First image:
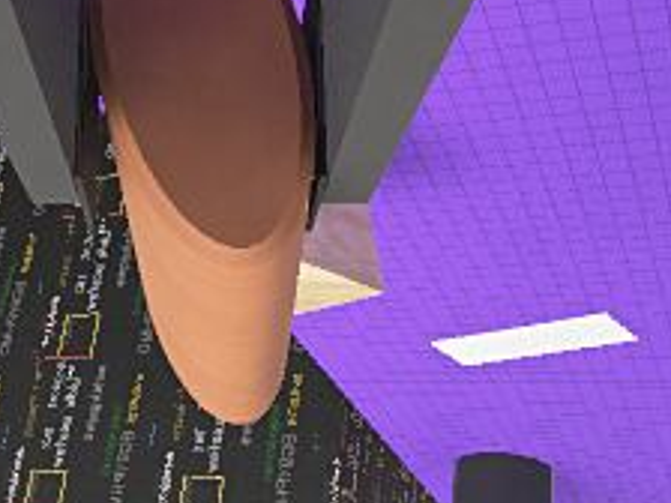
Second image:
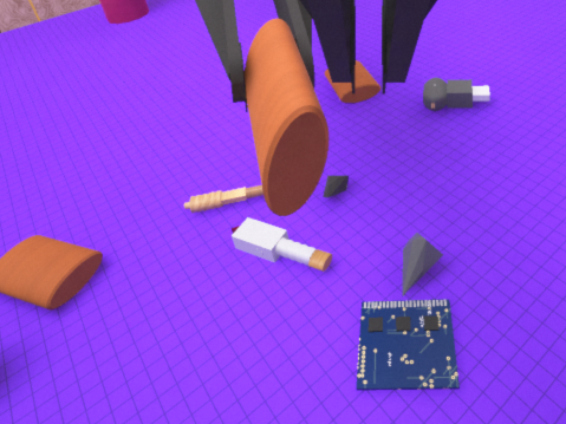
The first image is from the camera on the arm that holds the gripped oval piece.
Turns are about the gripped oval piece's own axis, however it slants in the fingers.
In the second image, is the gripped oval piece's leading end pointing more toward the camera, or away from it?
Toward

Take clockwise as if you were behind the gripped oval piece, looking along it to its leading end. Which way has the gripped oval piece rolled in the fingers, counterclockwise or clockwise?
Counterclockwise

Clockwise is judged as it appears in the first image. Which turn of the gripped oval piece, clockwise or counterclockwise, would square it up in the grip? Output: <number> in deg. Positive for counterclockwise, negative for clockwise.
-11.7

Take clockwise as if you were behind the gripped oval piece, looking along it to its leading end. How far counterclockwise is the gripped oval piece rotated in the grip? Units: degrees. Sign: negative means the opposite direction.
11.7
